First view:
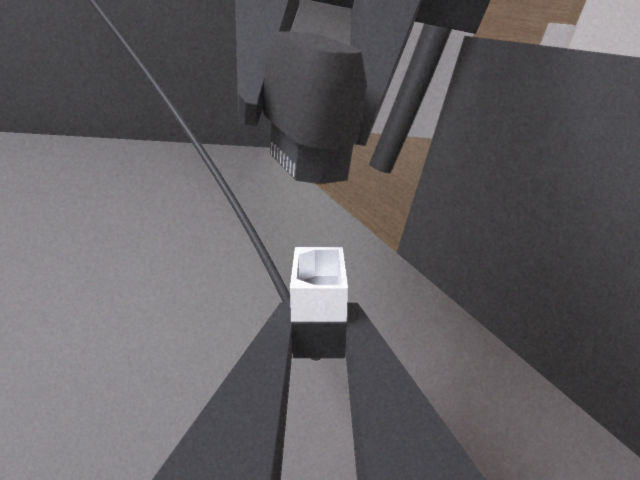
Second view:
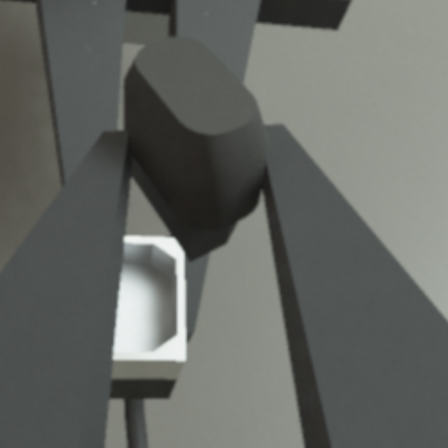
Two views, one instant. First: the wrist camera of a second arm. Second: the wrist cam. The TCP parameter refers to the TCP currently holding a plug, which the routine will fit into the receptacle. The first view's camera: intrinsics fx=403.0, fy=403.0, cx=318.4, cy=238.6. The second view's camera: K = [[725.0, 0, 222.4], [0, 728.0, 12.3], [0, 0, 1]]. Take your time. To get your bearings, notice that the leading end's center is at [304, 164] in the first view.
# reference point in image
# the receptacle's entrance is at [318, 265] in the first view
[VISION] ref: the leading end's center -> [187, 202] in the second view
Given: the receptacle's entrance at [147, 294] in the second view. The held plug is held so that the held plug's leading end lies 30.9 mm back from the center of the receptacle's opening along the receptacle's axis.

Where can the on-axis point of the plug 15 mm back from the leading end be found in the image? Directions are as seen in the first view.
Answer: [309, 105]

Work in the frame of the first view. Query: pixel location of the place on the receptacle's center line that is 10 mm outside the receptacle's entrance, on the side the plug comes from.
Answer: [318, 234]

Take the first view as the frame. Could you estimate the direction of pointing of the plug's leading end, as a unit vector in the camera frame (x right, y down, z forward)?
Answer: [-0.11, 0.83, 0.55]

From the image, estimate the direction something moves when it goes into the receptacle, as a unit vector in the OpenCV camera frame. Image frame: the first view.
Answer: [0.00, 0.92, 0.40]

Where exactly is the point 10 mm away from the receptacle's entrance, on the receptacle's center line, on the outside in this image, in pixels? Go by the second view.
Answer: [153, 273]

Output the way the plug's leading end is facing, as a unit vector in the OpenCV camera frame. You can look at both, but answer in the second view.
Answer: [-0.07, 0.82, 0.57]

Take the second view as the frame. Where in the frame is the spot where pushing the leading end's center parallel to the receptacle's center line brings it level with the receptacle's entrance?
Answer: [165, 277]

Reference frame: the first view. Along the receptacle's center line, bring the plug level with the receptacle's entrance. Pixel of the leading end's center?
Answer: [305, 271]

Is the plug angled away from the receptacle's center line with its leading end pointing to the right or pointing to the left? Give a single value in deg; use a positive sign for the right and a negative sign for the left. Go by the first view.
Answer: -6

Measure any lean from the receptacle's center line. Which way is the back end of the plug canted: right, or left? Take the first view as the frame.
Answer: It's canted right.

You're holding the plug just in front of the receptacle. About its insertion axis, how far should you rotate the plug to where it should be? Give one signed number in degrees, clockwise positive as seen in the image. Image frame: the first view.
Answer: +28°

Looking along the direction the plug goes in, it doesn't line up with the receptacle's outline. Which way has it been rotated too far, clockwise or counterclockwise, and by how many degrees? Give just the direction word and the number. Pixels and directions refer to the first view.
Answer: counterclockwise 28

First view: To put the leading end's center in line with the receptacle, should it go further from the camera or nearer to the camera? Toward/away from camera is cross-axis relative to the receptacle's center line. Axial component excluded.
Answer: Further

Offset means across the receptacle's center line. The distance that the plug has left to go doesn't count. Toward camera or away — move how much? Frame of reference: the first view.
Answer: 4 mm away from the camera.

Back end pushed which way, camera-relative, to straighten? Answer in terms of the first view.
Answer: Away from the camera.
